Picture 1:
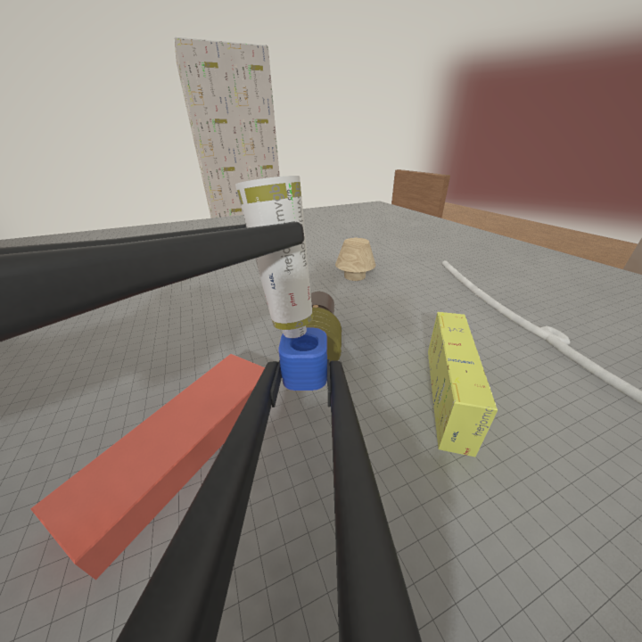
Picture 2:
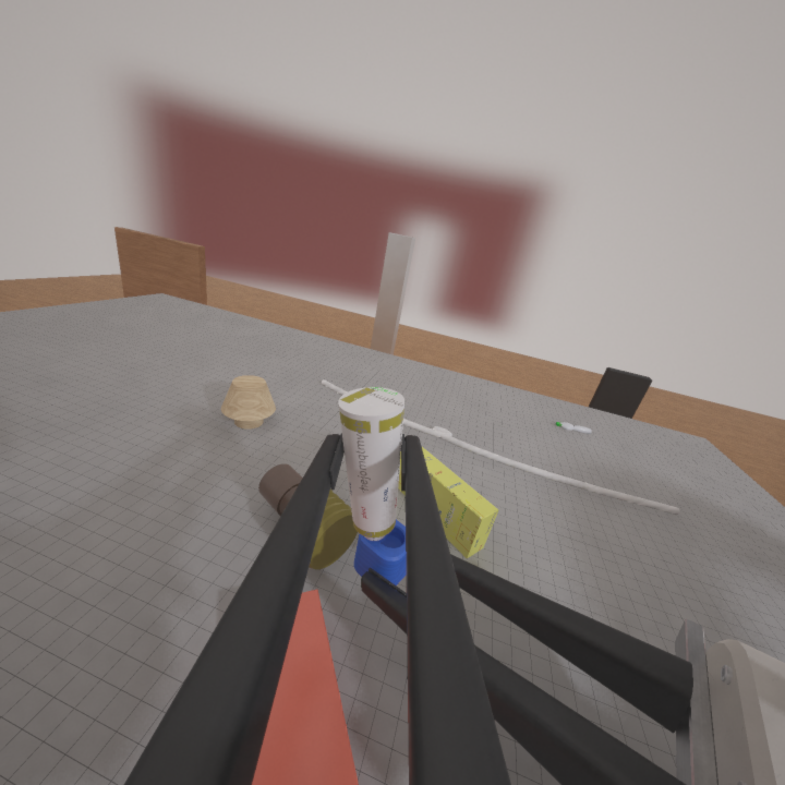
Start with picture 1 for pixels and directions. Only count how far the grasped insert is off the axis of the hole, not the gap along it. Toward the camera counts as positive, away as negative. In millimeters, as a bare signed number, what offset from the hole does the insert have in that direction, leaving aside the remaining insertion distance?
-7

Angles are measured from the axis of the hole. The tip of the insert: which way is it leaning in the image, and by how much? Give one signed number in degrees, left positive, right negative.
-5°

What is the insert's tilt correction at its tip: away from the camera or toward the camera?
The tip needs 8° away from the camera.

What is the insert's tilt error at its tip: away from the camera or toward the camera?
The tip is off by 8° toward the camera.

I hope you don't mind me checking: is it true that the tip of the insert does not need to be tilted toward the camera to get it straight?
Yes

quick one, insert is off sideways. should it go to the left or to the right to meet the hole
to the right

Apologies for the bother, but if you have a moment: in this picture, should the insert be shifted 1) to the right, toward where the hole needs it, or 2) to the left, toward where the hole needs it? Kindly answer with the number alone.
1
